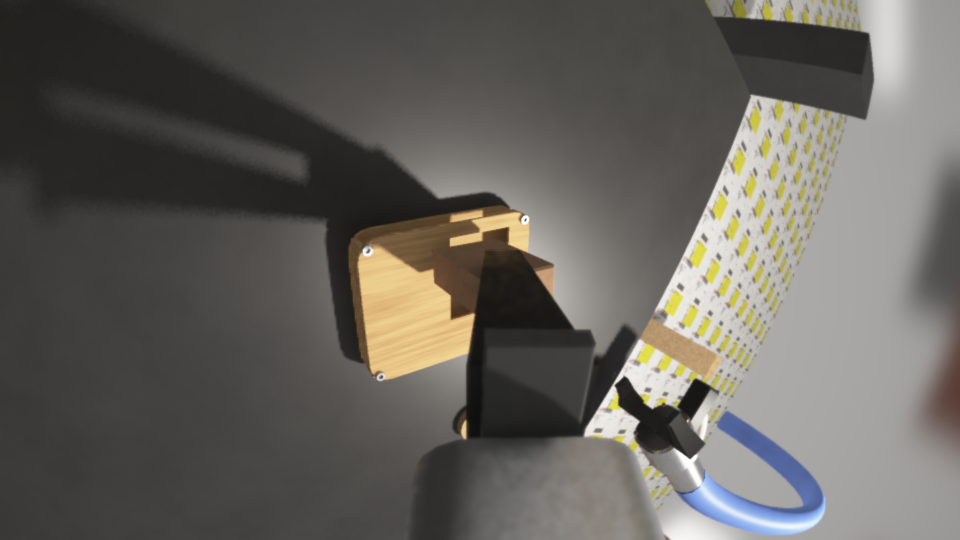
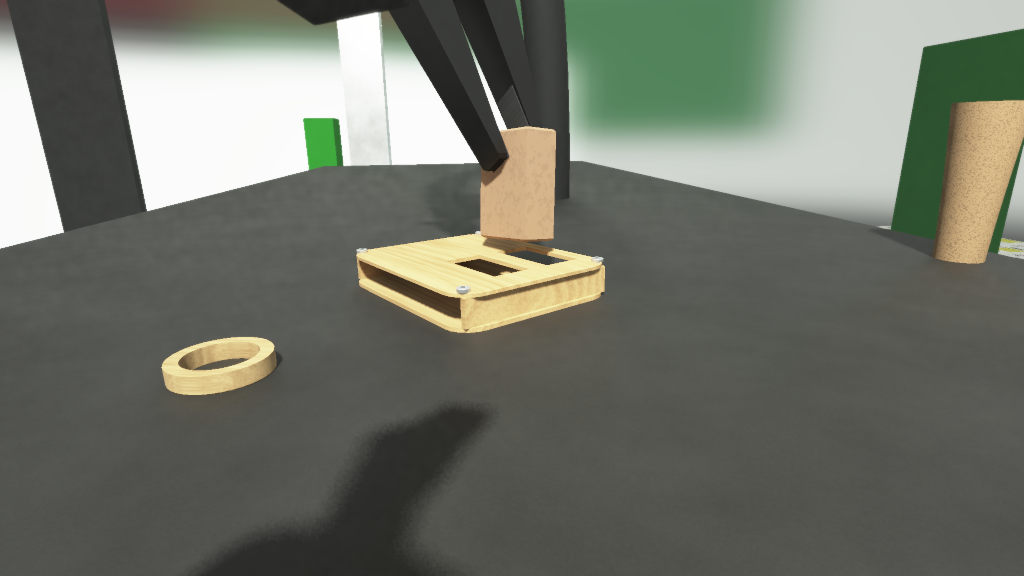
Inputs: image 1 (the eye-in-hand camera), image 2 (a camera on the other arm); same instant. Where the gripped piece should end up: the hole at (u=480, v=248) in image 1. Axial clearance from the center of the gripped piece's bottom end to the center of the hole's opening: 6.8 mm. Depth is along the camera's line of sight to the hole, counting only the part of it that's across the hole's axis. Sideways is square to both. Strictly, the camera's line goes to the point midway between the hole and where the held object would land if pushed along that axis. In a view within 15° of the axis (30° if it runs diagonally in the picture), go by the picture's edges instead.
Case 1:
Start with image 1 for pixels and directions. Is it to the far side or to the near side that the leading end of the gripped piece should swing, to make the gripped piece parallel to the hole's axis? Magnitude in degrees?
near side, 7°
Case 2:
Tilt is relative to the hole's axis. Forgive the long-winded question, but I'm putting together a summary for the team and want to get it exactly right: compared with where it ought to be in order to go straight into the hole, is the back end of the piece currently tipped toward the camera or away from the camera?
Toward
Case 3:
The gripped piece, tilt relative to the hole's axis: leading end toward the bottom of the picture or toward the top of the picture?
down
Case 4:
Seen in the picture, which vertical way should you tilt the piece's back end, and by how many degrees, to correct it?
Down, 2°
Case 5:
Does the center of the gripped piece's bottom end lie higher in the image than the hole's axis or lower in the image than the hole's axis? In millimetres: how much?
lower, 10.1 mm
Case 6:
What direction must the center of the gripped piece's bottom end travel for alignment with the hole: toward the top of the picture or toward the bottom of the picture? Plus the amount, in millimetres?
up, 10.1 mm
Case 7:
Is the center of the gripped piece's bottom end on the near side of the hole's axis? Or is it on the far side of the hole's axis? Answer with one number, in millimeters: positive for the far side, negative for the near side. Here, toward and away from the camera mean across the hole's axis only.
-11.3
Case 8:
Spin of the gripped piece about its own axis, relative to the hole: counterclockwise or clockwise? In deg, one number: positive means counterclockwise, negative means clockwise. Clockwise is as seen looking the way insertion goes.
0
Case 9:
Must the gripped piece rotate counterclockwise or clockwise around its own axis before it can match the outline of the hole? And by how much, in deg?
0°
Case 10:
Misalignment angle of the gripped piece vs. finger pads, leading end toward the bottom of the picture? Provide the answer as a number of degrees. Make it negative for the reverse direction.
5
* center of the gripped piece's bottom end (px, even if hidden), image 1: (464, 259)
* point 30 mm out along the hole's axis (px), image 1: (511, 266)
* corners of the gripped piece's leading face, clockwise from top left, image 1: (433, 250), (492, 240), (493, 268), (435, 279)
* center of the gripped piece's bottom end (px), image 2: (515, 238)
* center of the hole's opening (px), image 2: (535, 255)
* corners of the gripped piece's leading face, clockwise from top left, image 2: (483, 237), (507, 236), (550, 240), (525, 241)
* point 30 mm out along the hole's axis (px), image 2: (535, 198)
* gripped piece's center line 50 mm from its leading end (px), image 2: (517, 144)
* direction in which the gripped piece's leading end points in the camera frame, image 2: [-0.01, 0.99, 0.16]
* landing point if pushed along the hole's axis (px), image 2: (515, 251)
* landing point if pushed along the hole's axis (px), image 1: (458, 255)
